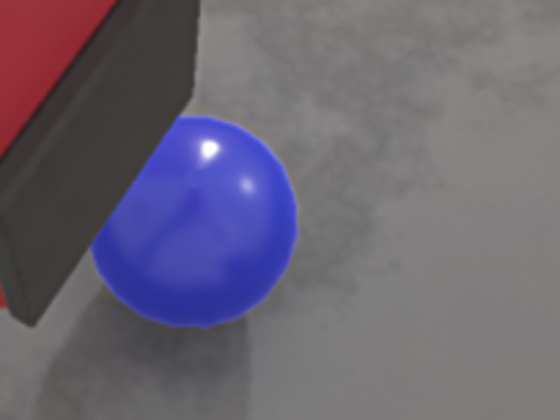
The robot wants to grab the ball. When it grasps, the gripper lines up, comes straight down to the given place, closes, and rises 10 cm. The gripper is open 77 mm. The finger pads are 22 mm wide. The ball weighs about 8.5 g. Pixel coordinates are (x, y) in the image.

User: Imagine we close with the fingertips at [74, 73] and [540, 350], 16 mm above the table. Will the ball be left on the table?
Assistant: No.
